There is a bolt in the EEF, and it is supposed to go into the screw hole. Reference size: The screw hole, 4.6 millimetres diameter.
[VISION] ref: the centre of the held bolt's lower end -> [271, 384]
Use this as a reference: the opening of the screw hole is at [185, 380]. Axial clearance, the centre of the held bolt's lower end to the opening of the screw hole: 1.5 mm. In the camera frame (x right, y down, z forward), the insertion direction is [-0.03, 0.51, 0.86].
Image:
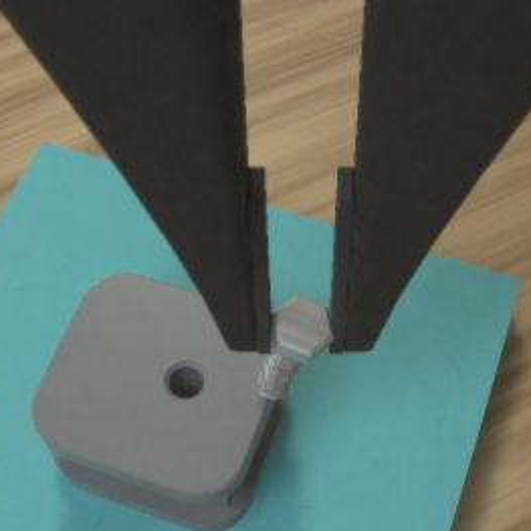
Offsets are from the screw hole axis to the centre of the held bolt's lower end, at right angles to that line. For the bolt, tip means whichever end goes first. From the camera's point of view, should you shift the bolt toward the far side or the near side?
The far side

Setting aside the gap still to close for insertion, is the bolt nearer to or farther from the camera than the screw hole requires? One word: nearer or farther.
nearer

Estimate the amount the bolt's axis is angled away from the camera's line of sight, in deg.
20

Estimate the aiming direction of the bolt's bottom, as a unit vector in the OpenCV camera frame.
[-0.22, 0.39, 0.89]

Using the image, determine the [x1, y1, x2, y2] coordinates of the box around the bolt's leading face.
[256, 369, 287, 399]

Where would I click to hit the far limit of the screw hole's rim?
[183, 364]

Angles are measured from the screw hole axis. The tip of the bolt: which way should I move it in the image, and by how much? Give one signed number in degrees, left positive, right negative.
-10°

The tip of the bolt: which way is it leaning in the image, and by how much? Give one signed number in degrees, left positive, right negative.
10°

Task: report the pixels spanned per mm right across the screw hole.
7.7

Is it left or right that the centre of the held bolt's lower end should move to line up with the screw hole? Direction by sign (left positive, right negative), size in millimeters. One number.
10.8

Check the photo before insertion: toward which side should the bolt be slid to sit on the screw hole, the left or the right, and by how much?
The left, 10.8 mm

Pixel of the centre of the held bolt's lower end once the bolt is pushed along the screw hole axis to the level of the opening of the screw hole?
[272, 389]

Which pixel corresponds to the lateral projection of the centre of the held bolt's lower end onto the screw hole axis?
[184, 375]

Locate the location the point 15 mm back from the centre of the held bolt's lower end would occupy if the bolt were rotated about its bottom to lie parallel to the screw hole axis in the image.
[268, 328]

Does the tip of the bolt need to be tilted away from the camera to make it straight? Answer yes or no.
no

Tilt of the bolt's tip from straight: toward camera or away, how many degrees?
Away, 9°

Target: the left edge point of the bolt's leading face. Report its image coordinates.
[256, 386]

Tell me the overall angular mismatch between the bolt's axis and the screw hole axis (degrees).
13
